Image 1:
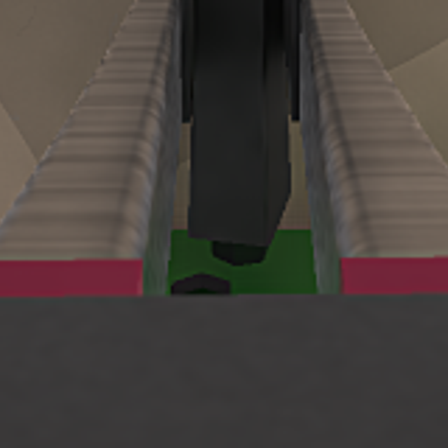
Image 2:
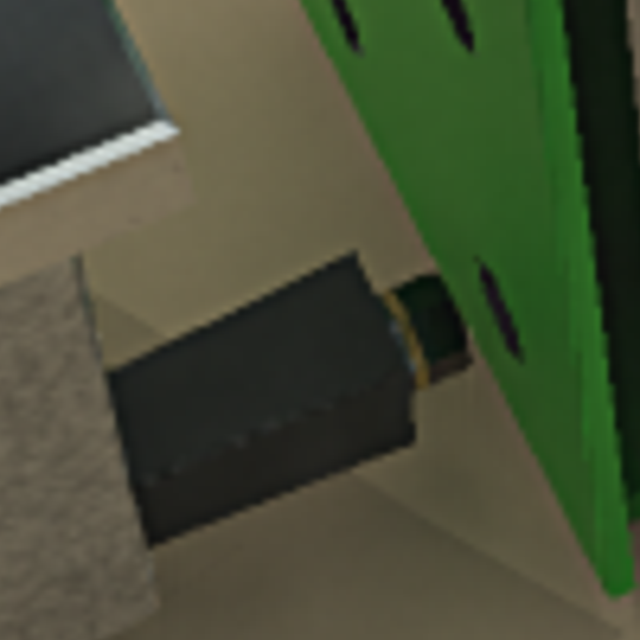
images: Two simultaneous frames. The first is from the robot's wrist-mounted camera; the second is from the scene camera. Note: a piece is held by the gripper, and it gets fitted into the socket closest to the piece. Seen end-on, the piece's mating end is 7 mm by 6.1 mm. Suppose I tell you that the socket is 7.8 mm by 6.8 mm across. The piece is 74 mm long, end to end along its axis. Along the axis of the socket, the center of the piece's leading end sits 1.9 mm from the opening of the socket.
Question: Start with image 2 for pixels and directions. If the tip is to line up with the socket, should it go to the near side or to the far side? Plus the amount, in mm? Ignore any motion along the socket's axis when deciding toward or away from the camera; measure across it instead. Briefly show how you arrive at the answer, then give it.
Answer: Image 2: tip at (454, 317), socket at (500, 312)
Image 1: tip at (241, 251), socket at (201, 291)
Let g be the gap along the axis, d the offset away from image 2's camera, and s the offset downward in image 2
s ≈ -0.9 mm
In image 2 it looks 2.9 mm out along the axis: 0.99 g + 0.15 d = 2.9
In image 1 it looks 4.7 mm across the axis (right is positive): 0.59 d - 0.81 s = 4.7
Solving: g = 1.9 mm, d = 6.7 mm
=> near side, 6.7 mm
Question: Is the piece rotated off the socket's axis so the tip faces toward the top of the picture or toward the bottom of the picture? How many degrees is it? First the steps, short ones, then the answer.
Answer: Tip at (454, 317)
20 mm back along its center line: (170, 442)
If it were straight, that would be at (169, 440)
The difference has a component of 2.6 px toward the bottom of the picture
At about 15.44 px/mm, that's 2.6 / 15.44 = 0.2 mm
Its rear end leans asin(0.2 / 20) = 1° that way, so its tip points toward the top of the picture
=> up, 1°
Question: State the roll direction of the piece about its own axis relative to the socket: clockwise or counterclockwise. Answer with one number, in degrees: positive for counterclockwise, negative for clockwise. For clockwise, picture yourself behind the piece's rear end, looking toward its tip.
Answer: -13
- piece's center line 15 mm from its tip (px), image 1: (240, 131)
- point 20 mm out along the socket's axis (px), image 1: (199, 127)
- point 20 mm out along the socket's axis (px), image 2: (210, 437)
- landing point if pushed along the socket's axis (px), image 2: (481, 306)
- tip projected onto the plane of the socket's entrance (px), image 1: (241, 266)
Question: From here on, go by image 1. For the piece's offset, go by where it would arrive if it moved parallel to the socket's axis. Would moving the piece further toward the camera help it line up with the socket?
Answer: Yes
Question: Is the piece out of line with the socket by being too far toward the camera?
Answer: No
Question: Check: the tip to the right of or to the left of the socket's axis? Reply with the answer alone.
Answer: right
